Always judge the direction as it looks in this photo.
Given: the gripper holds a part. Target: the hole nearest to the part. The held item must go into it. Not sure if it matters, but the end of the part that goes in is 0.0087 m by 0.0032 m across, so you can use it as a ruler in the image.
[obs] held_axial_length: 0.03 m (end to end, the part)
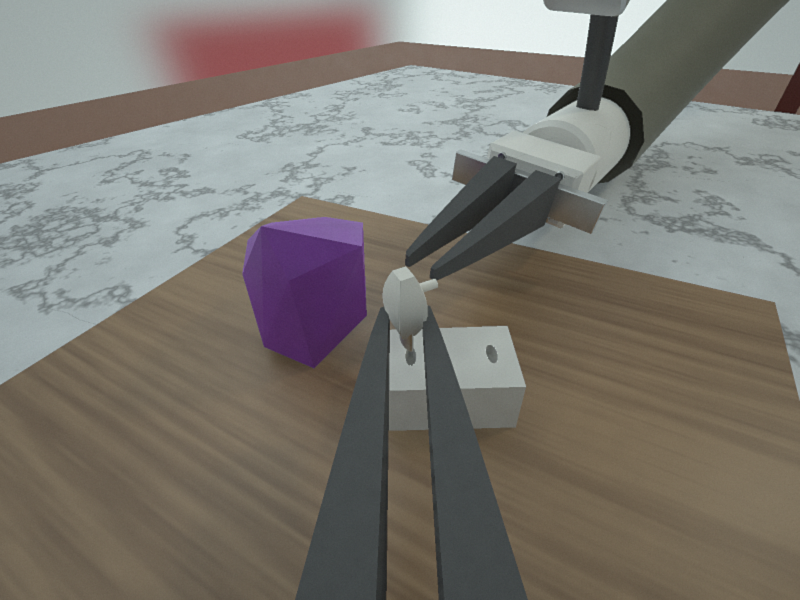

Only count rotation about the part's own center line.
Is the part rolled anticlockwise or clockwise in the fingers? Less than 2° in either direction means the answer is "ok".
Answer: anticlockwise
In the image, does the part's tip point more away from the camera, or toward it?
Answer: away
